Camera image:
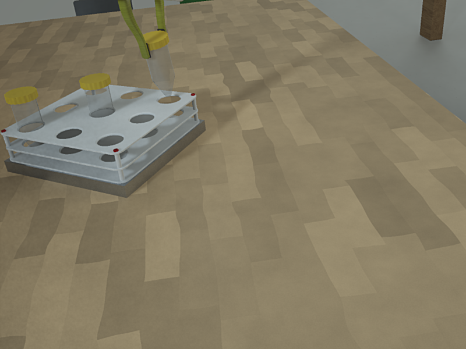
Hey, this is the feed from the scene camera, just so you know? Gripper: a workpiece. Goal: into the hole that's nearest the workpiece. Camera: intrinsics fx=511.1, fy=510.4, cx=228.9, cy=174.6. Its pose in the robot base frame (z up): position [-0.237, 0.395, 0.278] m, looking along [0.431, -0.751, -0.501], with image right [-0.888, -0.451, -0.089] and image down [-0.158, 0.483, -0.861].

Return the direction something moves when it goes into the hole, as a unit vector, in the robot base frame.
[0.00, 0.00, -1.00]
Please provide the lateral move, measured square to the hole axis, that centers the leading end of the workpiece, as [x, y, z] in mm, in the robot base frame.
[-0.2, -0.2, 0.0]
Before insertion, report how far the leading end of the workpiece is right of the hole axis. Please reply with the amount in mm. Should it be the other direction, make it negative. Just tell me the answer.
-0.3
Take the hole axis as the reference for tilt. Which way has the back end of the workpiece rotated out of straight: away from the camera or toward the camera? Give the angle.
Toward the camera, 8°
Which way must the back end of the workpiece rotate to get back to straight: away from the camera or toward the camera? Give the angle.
Away from the camera, 8°
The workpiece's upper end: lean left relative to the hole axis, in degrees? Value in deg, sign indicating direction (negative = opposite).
5
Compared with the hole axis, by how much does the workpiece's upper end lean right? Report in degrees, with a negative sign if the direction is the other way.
-5
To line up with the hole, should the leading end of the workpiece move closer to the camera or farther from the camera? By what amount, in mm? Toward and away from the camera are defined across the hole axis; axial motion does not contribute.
Hard to tell from this view: probably between 9.0 mm closer and 6.0 mm farther. A closer look or another angle would help.
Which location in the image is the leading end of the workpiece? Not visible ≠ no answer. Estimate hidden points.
(168, 95)
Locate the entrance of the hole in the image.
(169, 98)
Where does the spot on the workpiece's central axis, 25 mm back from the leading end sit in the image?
(163, 77)
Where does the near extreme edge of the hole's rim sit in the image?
(169, 103)
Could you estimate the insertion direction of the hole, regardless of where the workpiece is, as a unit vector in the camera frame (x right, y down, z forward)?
[0.09, 0.86, 0.50]
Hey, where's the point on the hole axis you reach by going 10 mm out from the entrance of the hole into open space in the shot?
(168, 91)
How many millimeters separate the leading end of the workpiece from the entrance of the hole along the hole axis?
4.3 mm
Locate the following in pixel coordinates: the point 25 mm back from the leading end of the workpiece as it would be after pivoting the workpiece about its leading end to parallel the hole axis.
(165, 76)
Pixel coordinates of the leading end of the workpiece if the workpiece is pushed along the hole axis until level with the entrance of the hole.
(169, 98)
